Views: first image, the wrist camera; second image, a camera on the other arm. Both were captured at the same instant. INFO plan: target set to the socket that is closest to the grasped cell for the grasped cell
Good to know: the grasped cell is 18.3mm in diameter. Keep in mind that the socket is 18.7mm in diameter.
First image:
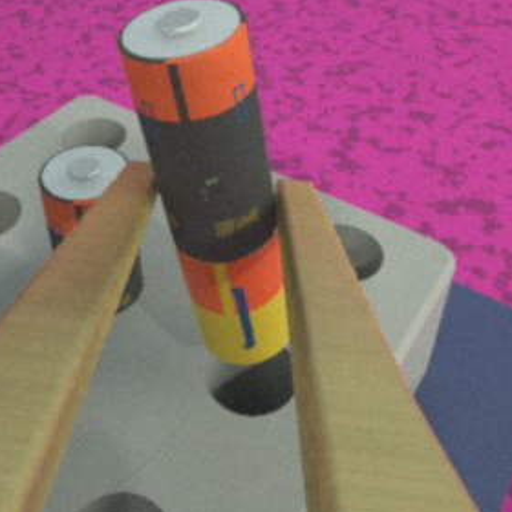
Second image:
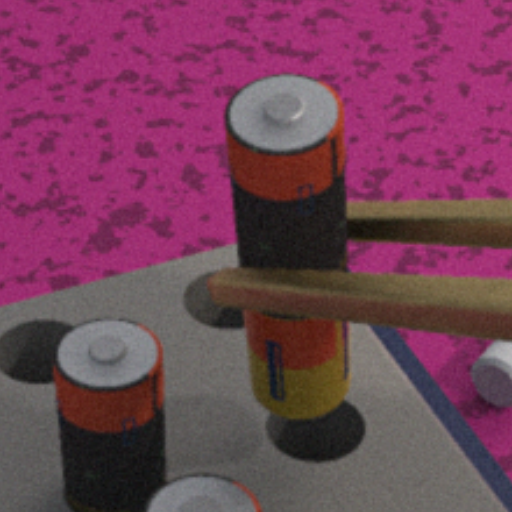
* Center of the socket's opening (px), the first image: (251, 373)
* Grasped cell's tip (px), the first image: (246, 324)
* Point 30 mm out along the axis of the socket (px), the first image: (255, 268)
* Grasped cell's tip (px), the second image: (300, 380)
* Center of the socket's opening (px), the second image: (315, 426)
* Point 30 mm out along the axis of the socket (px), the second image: (323, 304)
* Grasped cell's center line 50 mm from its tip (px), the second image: (288, 183)
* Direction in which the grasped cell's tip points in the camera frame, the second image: [0.06, 0.60, 0.80]
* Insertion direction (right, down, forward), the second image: [-0.02, 0.71, 0.71]
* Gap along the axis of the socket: 11 mm
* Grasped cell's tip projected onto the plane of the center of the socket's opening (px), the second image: (298, 423)
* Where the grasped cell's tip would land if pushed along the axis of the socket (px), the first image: (245, 359)

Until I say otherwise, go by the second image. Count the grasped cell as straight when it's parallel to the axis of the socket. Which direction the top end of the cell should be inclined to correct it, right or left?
It should be inclined to the right.

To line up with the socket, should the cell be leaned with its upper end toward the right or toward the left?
Its upper end should be leaned toward the right.

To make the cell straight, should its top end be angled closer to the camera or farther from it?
It should be angled farther from the camera.

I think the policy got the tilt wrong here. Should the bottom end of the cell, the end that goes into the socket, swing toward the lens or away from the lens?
toward

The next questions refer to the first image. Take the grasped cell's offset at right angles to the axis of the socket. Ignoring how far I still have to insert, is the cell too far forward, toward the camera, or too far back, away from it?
It's too far back.

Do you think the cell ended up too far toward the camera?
No
